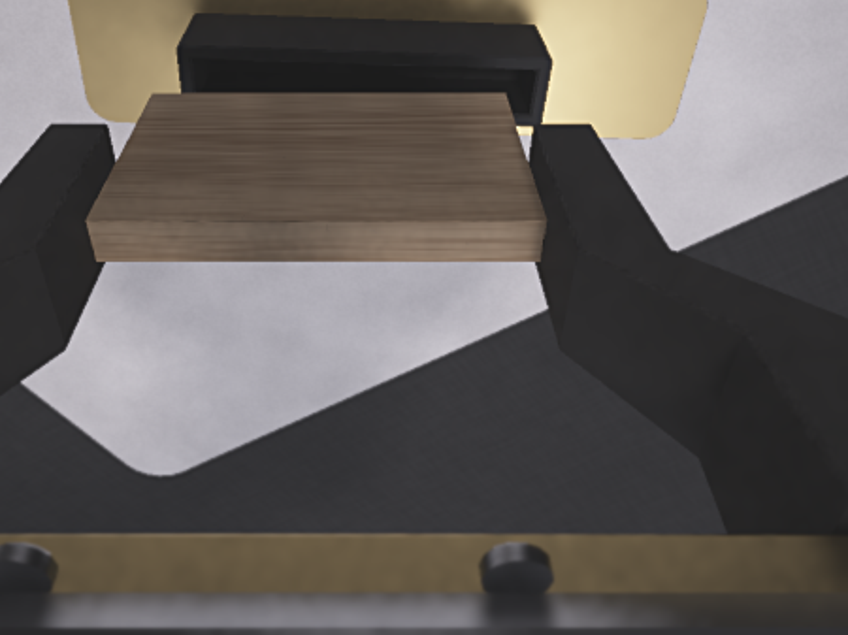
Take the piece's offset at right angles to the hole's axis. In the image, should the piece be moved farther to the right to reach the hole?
Yes
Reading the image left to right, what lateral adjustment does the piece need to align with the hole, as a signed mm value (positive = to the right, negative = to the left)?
+6.1 mm
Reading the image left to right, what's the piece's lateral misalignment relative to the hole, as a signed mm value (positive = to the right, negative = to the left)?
-6.1 mm
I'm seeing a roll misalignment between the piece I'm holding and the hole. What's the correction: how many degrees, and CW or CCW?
2° CW
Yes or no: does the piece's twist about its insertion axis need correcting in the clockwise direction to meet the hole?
Yes
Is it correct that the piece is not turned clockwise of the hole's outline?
Yes
